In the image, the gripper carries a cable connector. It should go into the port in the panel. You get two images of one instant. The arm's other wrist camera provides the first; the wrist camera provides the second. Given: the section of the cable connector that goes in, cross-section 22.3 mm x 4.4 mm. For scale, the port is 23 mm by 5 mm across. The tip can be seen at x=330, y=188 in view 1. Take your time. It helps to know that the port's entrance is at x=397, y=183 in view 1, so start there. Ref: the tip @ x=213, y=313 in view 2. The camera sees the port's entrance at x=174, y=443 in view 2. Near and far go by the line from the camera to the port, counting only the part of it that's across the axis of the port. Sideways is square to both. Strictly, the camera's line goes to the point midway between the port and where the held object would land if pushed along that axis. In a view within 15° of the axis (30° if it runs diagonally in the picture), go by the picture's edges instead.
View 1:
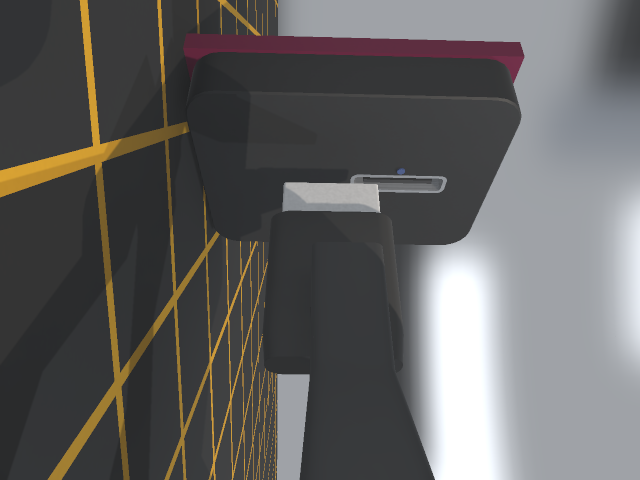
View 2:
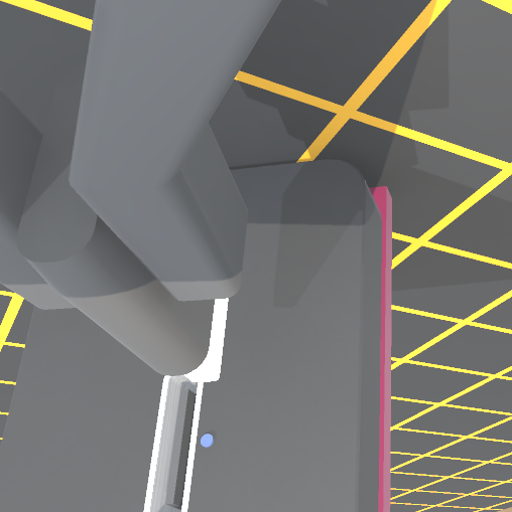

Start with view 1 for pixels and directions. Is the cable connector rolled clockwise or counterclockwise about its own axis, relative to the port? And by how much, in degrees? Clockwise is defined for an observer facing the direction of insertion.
0°
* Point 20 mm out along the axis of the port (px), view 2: x=107, y=408
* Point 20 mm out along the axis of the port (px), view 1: x=403, y=249
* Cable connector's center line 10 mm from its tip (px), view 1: x=331, y=220
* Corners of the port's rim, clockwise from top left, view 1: x=354, y=176, x=443, y=178, x=439, y=190, x=353, y=189

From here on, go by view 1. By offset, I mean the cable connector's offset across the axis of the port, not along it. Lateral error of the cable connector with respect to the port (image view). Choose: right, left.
Left
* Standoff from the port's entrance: 8.1 mm
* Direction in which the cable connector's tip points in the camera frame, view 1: [0.00, -0.79, 0.61]

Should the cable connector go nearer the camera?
No

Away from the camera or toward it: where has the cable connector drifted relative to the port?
Toward it
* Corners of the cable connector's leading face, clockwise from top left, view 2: x=207, y=251, x=234, y=250, x=219, y=381, x=190, y=383
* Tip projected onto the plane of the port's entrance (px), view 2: x=233, y=332
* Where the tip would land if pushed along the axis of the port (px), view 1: x=330, y=163

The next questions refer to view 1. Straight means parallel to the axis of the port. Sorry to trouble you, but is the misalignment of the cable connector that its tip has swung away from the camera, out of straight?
Yes

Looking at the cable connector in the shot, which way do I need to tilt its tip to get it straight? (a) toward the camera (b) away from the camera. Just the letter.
a
